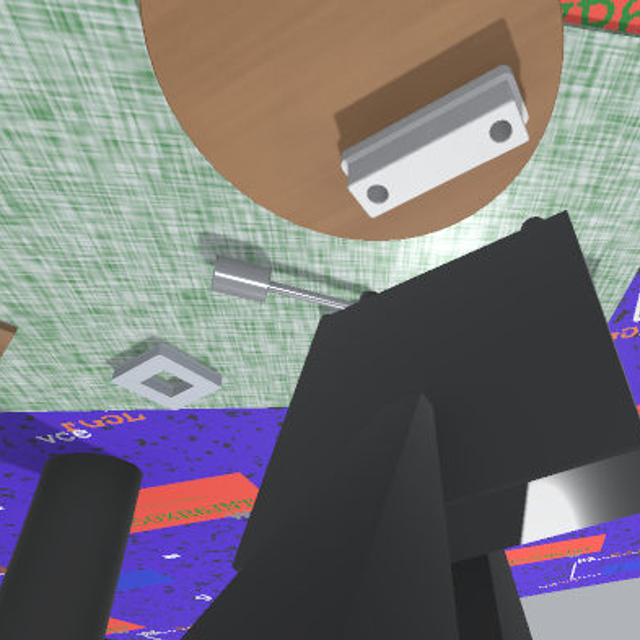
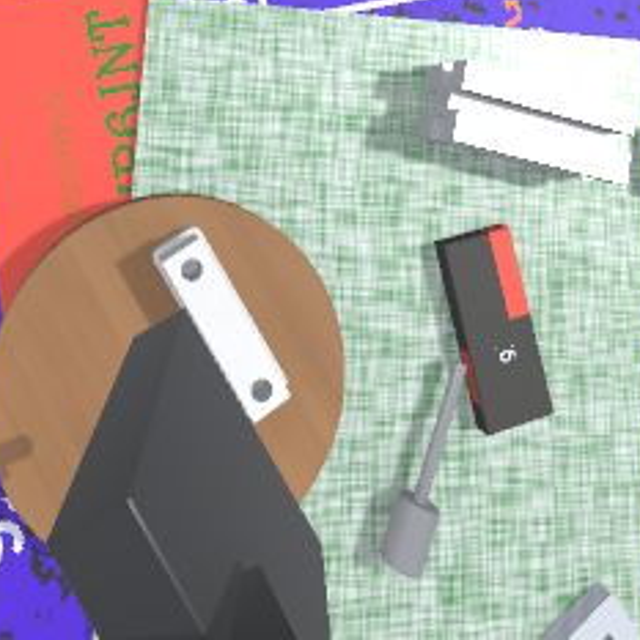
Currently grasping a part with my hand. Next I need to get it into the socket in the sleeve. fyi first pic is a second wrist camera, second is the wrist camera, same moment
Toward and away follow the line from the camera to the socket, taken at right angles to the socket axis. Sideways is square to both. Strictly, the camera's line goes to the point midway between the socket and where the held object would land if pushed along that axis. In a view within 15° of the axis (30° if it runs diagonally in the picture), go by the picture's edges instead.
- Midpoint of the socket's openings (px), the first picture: (437, 164)
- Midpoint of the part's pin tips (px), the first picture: (449, 266)
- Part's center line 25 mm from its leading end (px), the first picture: (447, 326)
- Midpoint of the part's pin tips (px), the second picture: (230, 412)
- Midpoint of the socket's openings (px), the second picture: (226, 330)
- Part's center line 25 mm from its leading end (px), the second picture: (223, 479)
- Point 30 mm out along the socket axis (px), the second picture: (244, 360)
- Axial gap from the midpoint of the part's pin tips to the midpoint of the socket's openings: 56.4 mm
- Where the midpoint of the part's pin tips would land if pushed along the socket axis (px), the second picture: (199, 341)
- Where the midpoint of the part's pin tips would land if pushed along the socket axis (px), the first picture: (429, 137)
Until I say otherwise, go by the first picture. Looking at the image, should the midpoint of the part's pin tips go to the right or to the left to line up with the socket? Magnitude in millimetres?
1.2 mm right
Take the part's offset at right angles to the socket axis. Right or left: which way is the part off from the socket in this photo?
It's off to the left.
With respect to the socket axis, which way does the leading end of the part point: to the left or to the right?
Right
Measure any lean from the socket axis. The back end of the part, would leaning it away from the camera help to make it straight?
Yes
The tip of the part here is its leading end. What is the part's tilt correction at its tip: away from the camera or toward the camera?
The tip needs 14.5° toward the camera.
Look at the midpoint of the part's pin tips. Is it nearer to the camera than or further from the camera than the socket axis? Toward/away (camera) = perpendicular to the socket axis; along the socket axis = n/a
Nearer
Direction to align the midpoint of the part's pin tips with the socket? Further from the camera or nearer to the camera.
Further
